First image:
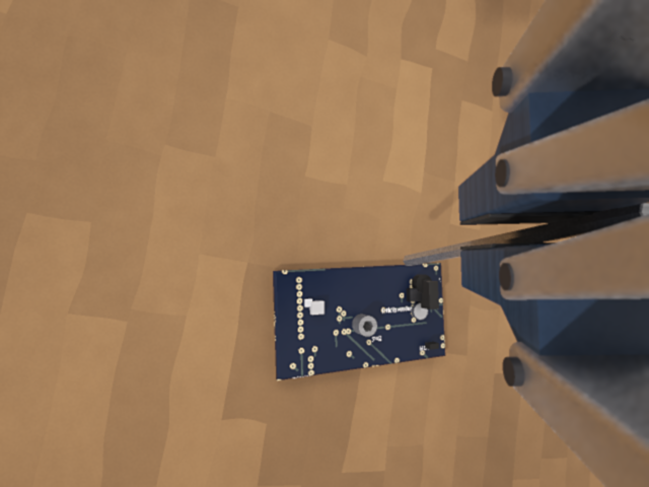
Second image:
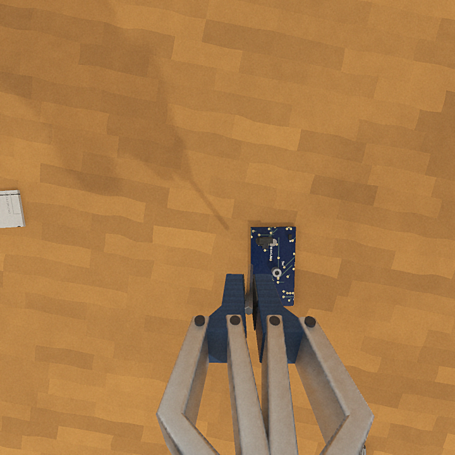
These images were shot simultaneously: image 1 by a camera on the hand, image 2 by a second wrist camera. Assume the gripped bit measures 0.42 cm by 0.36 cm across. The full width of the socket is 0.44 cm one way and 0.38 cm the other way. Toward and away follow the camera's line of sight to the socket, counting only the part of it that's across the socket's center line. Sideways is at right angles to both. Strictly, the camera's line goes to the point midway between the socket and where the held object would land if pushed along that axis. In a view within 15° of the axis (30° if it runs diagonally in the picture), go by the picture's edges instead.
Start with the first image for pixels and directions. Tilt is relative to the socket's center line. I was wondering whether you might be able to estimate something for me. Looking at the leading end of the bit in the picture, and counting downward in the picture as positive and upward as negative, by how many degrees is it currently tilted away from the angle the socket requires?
+6°
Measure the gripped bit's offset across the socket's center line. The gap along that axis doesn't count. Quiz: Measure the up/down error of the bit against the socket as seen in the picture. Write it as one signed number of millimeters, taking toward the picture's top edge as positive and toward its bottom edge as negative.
+26 mm
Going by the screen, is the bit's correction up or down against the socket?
The correction is down on the screen.
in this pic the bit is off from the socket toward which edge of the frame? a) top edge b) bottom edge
a
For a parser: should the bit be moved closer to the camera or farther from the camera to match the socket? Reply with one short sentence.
It should be moved closer to the camera.
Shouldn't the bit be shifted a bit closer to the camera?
Yes
